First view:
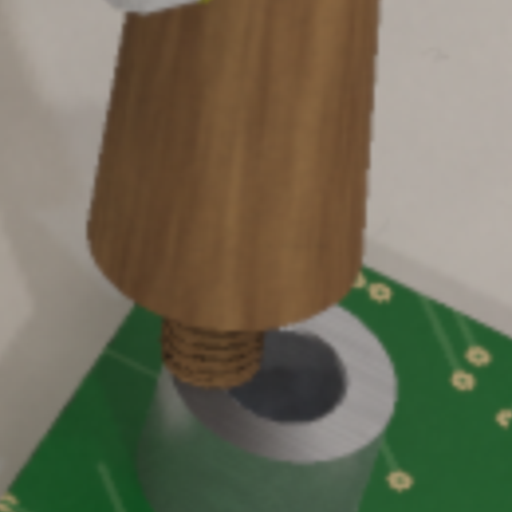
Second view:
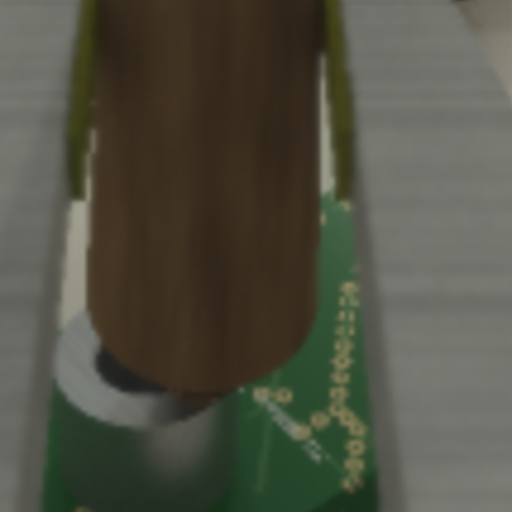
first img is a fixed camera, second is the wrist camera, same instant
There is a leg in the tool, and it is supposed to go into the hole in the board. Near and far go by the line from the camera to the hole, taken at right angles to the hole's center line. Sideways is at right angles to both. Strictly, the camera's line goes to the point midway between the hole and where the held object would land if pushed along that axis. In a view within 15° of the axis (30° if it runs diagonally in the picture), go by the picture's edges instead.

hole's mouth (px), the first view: (282, 372)
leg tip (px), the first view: (210, 357)
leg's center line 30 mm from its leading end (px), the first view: (247, 55)
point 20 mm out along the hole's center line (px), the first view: (338, 203)
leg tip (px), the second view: (199, 369)
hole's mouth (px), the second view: (146, 354)
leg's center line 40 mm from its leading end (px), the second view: (208, 62)
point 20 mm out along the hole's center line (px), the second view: (141, 187)
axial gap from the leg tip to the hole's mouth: 0.7 mm
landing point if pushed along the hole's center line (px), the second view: (199, 375)
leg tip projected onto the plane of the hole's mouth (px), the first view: (208, 363)

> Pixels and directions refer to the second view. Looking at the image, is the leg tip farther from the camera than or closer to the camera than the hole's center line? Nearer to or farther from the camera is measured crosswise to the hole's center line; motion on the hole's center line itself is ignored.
closer

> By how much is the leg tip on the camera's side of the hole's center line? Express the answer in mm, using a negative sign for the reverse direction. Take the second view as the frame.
2.8

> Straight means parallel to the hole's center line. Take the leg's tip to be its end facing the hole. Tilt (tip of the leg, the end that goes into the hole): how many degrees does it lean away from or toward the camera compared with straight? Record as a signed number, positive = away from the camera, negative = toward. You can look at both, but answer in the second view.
10°

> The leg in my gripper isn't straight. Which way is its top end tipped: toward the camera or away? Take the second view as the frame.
Toward the camera.

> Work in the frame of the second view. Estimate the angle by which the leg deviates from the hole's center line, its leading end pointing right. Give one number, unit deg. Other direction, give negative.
-1

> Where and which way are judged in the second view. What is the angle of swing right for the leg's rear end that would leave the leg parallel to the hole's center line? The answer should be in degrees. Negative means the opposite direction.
-1

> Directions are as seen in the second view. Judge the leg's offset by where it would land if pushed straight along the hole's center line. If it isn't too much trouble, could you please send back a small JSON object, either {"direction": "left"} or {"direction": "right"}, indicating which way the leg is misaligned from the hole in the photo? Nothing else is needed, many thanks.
{"direction": "right"}

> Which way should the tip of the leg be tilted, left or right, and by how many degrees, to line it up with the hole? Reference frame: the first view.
Left, 8 degrees

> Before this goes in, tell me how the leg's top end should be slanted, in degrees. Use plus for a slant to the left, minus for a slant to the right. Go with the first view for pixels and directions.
-8°
